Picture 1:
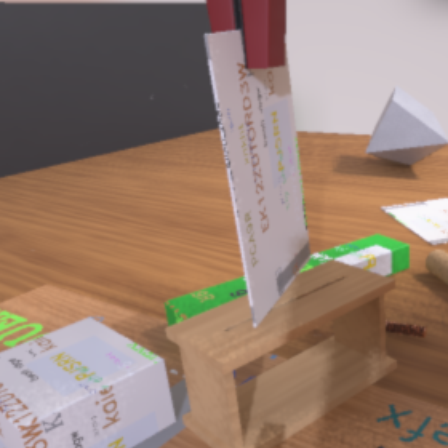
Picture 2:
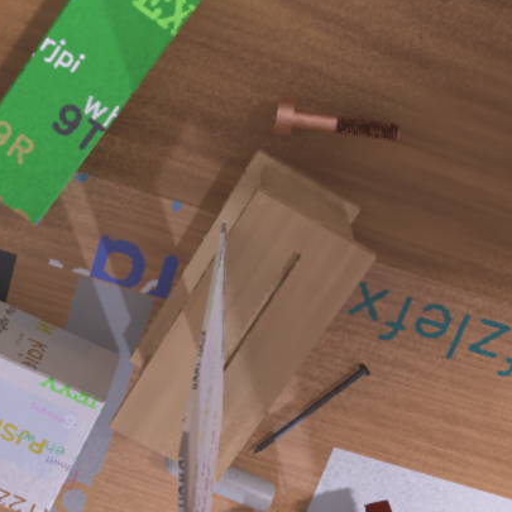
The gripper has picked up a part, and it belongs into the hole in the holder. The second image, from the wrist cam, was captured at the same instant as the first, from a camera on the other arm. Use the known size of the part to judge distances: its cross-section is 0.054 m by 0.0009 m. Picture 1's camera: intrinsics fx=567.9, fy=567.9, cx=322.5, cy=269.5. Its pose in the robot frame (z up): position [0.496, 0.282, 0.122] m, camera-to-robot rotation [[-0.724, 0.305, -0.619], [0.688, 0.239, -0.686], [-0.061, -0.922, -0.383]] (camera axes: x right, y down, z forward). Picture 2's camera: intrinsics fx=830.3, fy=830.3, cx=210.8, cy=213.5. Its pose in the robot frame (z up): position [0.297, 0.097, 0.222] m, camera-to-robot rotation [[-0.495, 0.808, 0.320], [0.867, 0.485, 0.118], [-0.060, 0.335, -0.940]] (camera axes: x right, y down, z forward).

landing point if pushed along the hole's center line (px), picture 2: (222, 319)
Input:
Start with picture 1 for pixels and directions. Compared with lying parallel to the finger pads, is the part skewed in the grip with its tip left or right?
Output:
right
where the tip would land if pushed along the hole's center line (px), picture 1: (286, 292)
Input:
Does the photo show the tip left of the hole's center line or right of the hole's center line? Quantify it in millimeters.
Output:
left, 2 mm
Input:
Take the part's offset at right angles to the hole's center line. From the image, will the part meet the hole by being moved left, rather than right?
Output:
No
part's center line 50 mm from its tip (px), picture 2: (203, 452)
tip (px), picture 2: (222, 321)
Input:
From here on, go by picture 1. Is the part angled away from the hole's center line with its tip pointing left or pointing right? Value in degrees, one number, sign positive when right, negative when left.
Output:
+2
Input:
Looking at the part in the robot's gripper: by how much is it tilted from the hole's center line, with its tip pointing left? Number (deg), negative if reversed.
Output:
-2
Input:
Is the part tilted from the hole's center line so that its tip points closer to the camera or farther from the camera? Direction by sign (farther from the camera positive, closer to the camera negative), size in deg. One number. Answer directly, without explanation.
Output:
+2
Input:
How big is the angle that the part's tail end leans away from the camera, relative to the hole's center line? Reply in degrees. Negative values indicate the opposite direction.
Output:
-2
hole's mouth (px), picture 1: (291, 300)
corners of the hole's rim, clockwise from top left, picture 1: (225, 328), (344, 275), (347, 276), (228, 330)
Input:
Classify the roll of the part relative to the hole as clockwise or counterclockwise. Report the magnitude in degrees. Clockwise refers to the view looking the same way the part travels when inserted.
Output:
counterclockwise, 29°
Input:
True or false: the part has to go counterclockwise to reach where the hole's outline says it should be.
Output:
False.
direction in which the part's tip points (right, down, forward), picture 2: [0.09, -0.37, 0.92]
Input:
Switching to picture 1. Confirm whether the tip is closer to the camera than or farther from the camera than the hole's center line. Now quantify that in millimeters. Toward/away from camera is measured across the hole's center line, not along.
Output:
farther, 7 mm
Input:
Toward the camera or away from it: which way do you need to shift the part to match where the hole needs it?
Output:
Toward
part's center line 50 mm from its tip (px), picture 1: (266, 149)
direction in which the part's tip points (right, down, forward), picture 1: [0.10, 0.91, 0.41]
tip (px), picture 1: (285, 289)
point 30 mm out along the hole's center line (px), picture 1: (283, 217)
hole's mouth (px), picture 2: (239, 341)
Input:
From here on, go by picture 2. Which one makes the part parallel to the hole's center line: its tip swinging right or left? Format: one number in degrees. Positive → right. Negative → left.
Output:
-1
